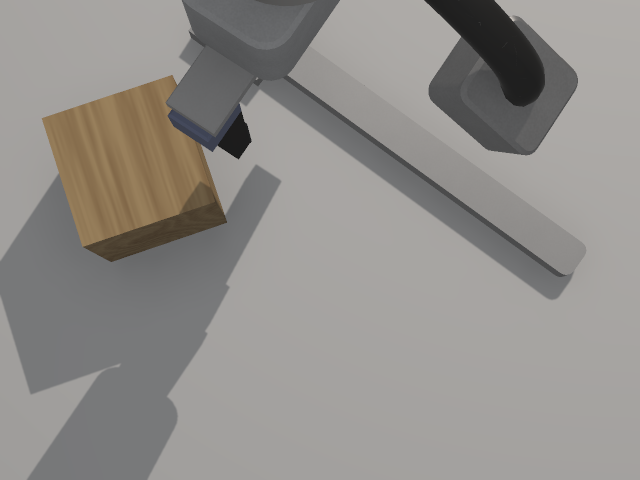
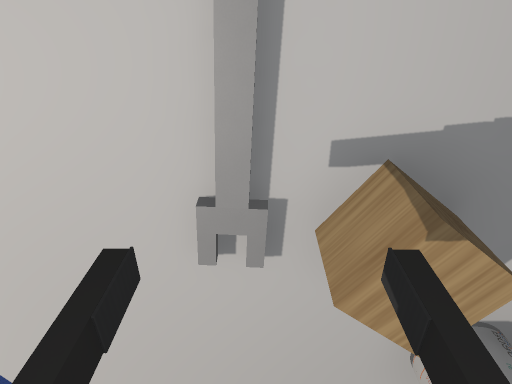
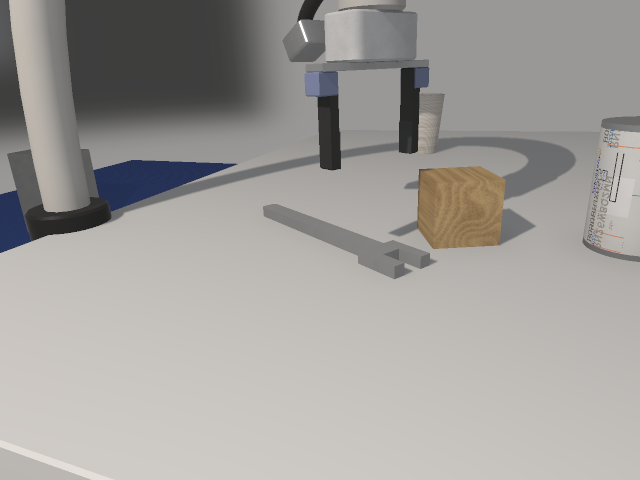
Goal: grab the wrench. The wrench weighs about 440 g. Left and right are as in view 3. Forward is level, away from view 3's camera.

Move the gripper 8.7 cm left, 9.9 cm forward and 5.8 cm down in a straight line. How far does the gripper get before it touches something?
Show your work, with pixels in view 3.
Path of the gripper's tip: [372, 160] to [286, 198]
Height above the table: 8.3 cm to 2.5 cm
Nothing is in the way.
Answer: All the way
